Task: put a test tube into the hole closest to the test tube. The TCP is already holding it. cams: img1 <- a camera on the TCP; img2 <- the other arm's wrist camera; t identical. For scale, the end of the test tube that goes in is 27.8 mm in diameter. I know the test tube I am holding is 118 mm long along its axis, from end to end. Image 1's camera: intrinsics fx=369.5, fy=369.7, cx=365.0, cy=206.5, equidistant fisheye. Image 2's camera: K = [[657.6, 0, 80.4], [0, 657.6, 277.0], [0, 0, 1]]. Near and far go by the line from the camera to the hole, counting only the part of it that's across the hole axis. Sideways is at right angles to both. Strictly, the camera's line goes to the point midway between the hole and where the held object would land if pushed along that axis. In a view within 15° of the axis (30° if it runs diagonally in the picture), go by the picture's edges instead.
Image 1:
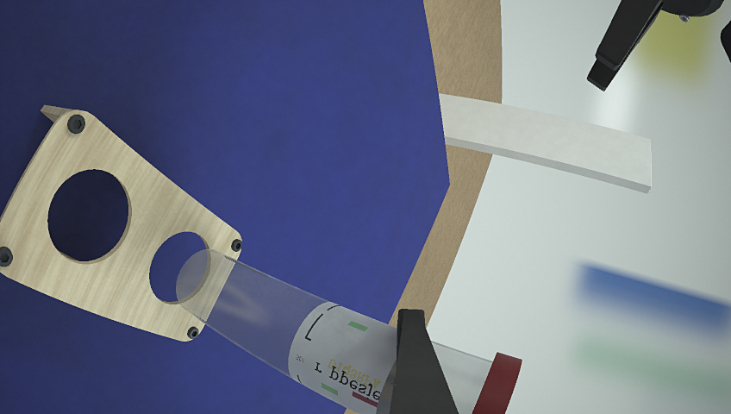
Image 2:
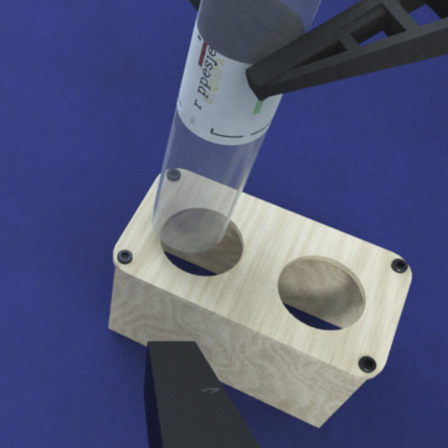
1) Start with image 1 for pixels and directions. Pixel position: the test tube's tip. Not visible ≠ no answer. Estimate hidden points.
(202, 281)
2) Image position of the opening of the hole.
(181, 268)
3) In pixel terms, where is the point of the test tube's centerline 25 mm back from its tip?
(243, 304)
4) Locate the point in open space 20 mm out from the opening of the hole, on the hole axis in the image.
(212, 288)
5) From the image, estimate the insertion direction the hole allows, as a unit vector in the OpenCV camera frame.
[-0.87, -0.25, 0.43]
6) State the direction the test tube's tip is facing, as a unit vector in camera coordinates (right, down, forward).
[-0.86, -0.22, 0.46]
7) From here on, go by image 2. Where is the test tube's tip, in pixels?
(188, 222)
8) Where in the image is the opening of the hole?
(201, 240)
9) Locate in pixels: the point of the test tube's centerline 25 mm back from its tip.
(201, 180)
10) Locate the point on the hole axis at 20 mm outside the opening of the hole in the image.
(211, 208)
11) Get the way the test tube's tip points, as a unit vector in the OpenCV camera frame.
[-0.04, 0.50, 0.87]
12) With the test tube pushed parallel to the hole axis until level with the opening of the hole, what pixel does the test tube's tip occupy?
(185, 233)
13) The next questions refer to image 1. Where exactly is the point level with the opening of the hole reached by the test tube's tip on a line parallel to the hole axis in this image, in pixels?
(192, 274)
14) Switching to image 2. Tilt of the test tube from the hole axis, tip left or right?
Left
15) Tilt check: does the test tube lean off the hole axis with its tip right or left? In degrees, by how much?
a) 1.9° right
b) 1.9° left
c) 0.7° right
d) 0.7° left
b
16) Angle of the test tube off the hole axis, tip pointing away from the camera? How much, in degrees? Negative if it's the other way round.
1.0
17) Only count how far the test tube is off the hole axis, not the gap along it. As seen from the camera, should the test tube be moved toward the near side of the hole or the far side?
near
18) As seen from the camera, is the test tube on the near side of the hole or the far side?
far
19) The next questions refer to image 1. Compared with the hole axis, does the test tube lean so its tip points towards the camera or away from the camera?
Away
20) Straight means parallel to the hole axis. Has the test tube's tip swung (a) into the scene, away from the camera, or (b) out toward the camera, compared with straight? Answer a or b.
a
